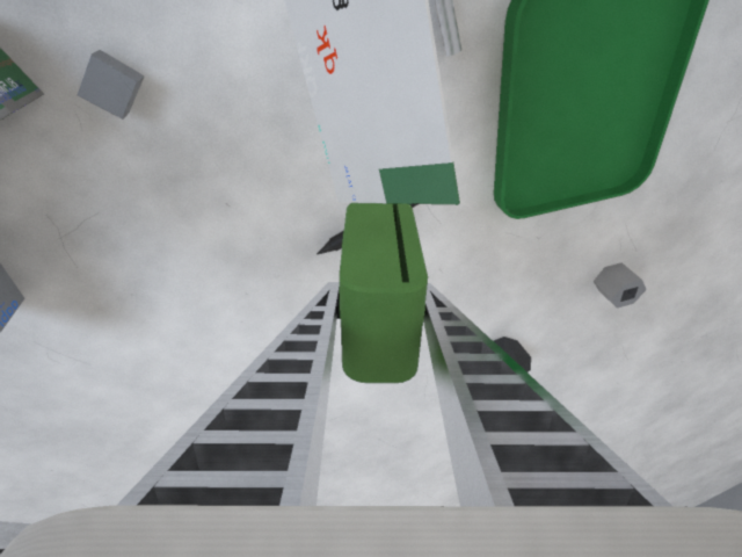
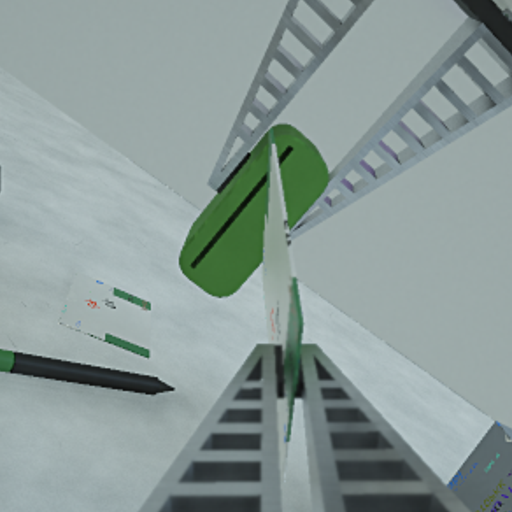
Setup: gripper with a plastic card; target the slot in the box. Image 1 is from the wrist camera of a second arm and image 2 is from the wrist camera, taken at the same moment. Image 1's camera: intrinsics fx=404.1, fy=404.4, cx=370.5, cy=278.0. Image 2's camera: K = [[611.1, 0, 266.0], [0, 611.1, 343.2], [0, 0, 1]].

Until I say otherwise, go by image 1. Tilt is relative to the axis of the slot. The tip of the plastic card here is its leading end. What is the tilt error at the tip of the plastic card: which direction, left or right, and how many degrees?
Right, 15.1°
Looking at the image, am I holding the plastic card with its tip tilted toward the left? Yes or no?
No
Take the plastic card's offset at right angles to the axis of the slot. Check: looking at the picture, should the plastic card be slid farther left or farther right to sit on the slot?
Farther right
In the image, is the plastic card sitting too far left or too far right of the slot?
Left
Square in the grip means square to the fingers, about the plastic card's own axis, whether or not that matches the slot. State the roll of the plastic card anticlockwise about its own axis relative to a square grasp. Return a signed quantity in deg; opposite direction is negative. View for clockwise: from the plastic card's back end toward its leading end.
-3.0
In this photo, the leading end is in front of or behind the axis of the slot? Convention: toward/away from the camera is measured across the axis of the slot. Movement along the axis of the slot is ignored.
in front
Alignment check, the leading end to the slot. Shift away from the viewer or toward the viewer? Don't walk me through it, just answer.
away
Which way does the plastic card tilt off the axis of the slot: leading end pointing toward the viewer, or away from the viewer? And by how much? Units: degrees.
toward, 10.9°
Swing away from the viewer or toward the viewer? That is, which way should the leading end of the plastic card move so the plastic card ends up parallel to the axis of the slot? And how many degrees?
away, 10.9°
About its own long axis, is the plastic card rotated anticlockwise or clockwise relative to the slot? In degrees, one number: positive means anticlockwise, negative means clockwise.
38.0
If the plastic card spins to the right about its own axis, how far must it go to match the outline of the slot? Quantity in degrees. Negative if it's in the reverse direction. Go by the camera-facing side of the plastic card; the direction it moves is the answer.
-38.0
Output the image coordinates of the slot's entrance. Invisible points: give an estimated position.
[399, 235]
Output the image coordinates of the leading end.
[388, 203]
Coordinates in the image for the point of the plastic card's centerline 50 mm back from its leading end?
[344, 5]
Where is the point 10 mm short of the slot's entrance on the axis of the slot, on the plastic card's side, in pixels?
[401, 207]
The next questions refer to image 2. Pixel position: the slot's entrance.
[239, 209]
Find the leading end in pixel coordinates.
[266, 208]
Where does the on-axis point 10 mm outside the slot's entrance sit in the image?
[238, 216]
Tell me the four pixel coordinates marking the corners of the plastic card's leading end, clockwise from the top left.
[269, 132], [272, 132], [264, 271], [262, 271]
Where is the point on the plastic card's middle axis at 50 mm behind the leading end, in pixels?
[278, 309]
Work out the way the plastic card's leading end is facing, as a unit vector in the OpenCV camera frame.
[-0.06, -0.69, 0.72]
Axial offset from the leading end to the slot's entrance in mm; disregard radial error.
15 mm
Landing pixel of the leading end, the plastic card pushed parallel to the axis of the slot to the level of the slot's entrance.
[266, 198]
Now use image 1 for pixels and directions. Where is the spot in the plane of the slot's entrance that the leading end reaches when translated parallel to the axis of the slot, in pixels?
[386, 249]
